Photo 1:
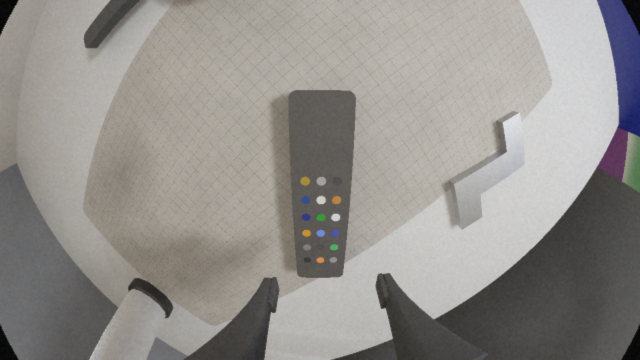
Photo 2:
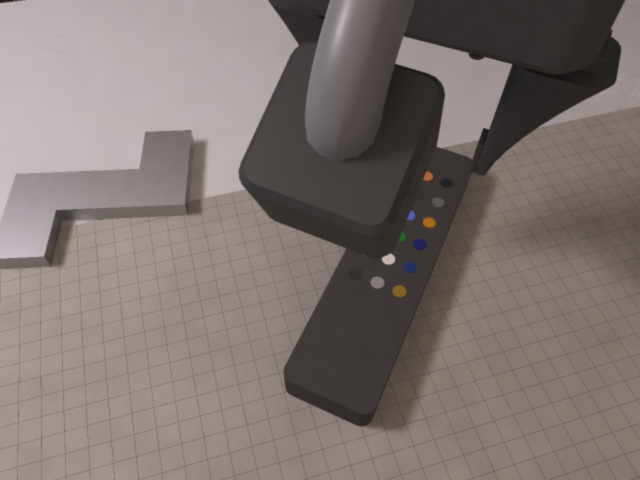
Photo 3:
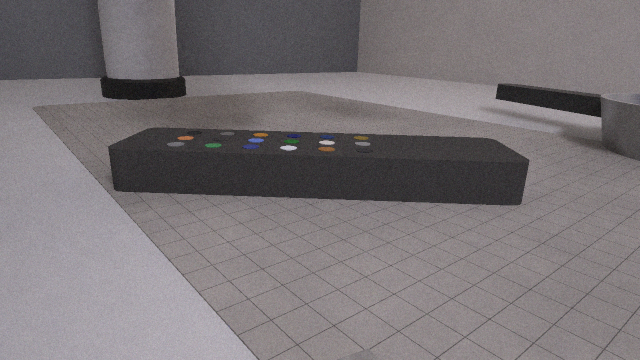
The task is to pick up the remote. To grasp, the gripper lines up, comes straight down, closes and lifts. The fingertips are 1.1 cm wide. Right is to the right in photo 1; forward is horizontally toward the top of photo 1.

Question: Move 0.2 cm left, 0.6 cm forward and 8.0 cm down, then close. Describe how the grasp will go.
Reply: It's held firmly, and lifts cleanly.

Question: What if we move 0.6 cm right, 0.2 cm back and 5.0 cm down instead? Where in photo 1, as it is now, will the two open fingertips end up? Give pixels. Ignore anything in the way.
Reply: [296, 231] and [369, 228]

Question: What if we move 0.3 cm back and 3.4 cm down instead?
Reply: [286, 246] and [365, 244]
